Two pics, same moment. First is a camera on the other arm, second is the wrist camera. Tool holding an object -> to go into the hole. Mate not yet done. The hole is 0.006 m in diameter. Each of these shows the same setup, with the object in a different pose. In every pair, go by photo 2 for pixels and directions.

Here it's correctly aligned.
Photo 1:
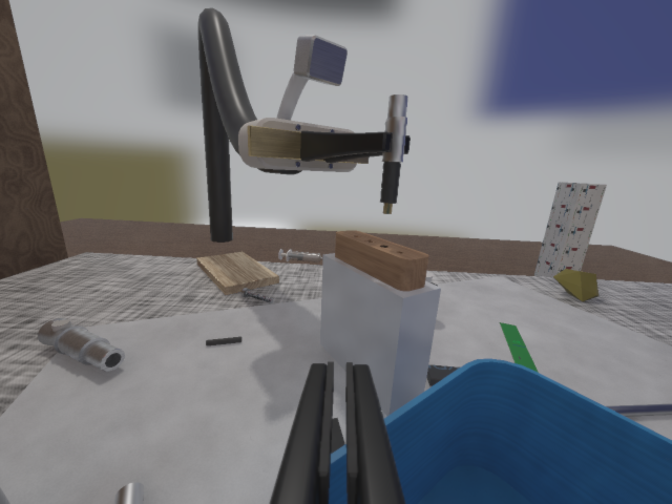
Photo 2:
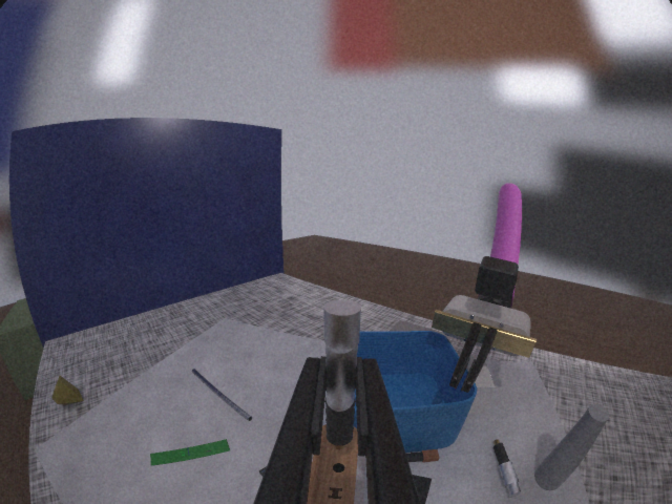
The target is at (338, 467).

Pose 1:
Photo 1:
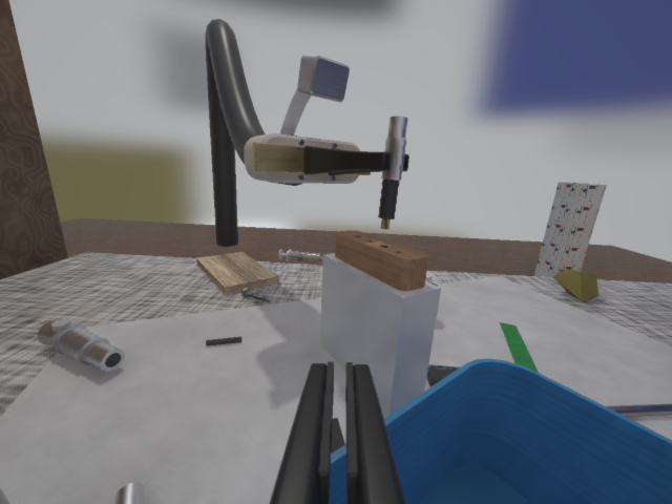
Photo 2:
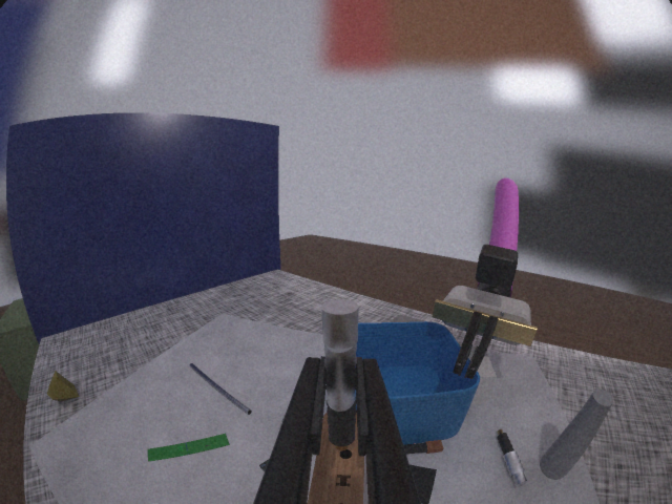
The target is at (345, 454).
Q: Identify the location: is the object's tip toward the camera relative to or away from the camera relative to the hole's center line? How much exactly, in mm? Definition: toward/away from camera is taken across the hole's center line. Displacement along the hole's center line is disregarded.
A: 2.8 mm toward

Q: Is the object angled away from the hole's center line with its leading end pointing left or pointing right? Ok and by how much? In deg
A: 2° right

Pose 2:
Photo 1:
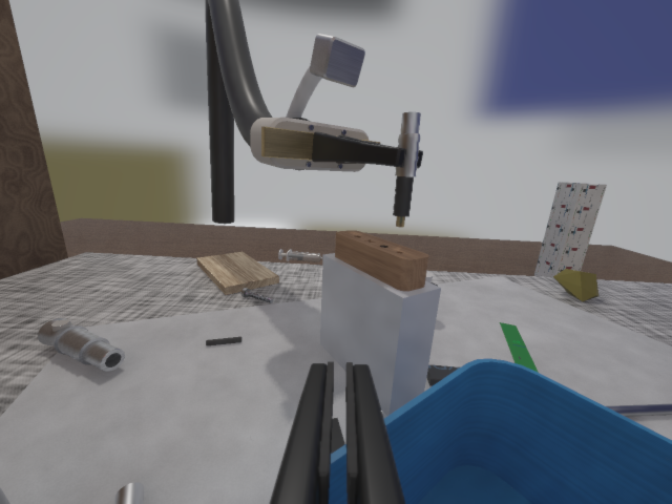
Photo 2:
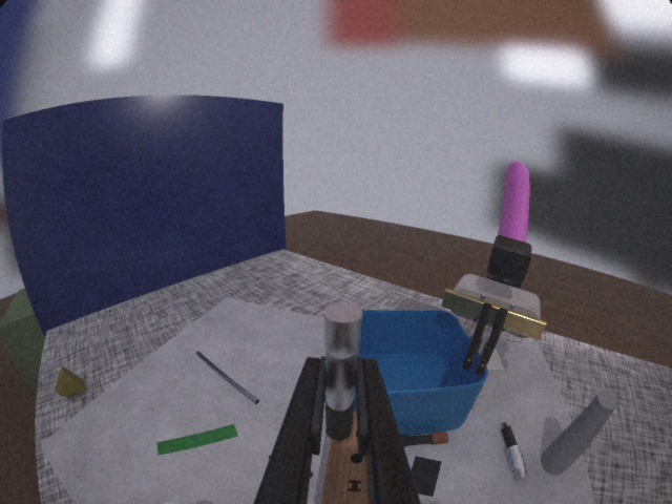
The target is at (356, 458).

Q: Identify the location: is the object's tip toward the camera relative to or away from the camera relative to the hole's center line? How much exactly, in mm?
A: 3.6 mm away

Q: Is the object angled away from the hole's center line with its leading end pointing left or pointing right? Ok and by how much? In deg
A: 1° left
